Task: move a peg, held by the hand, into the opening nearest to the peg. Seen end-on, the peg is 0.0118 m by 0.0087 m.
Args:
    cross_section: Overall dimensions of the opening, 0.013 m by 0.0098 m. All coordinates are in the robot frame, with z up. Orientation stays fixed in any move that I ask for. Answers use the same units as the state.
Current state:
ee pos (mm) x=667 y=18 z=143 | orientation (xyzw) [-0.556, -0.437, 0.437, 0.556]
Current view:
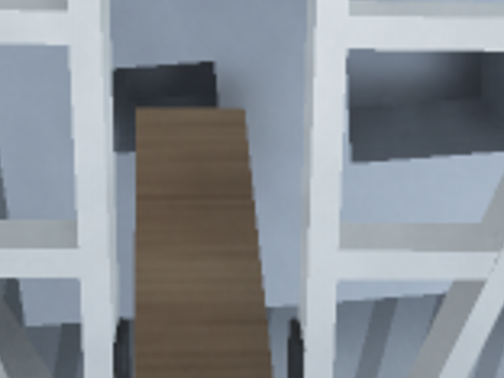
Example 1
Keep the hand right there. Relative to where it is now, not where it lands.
x=0 y=0 z=0

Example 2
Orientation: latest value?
[-0.556, -0.437, 0.437, 0.556]
